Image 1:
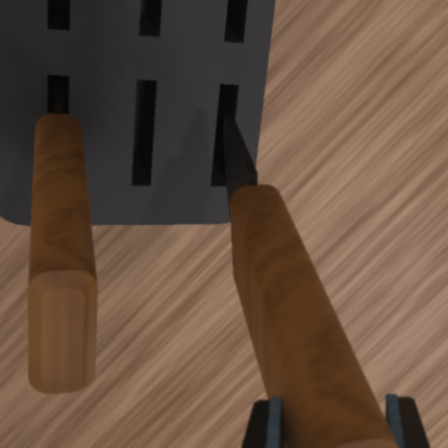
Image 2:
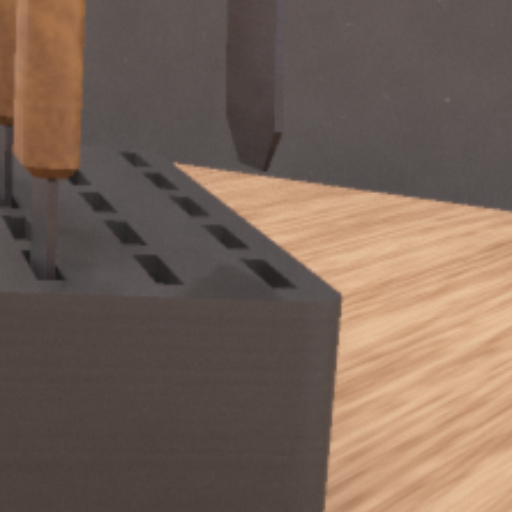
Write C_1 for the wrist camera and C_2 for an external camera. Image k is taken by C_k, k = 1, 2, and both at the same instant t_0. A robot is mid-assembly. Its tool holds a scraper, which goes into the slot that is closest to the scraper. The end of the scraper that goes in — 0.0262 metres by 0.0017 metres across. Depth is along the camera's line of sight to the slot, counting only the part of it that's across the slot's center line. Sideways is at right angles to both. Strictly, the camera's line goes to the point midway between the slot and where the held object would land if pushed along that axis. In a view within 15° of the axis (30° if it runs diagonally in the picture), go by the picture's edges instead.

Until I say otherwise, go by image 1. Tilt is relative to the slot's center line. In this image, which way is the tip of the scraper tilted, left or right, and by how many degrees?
Right, 2.8 degrees

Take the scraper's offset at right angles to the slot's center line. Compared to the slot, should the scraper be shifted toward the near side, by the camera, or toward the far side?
Toward the far side, 4.6 mm.

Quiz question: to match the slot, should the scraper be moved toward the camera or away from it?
Away from it

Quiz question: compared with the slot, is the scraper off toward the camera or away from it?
Toward it

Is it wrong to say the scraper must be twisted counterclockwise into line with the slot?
Yes

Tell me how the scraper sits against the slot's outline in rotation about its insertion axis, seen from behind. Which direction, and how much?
Counterclockwise, 7.9 degrees

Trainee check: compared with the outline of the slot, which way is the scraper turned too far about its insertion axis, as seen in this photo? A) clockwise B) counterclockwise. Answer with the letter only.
B

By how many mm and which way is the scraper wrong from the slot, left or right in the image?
1.5 mm left

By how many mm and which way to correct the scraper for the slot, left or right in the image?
1.5 mm right
